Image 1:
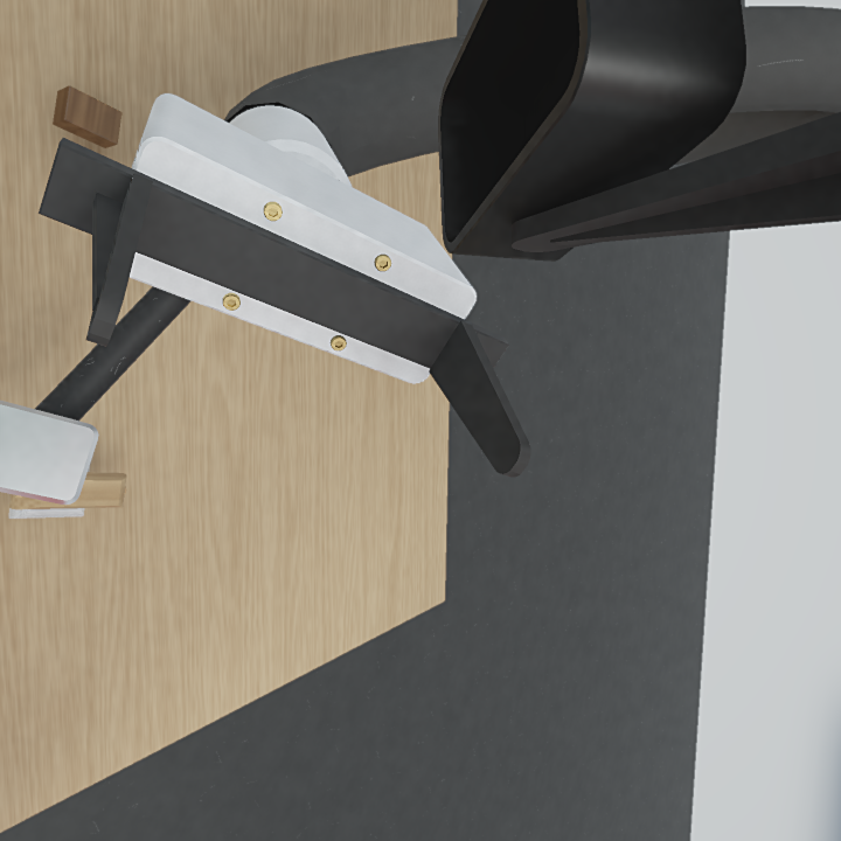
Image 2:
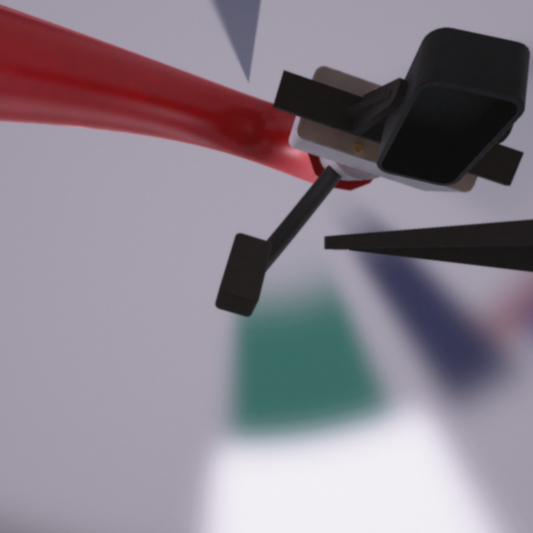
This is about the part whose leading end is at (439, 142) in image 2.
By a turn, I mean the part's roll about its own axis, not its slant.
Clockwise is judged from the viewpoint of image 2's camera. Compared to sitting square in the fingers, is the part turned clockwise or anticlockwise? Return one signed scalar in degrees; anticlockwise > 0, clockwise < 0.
8

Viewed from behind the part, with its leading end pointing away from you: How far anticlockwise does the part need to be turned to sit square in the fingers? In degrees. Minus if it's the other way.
8

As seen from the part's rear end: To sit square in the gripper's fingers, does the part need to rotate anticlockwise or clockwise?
Anticlockwise
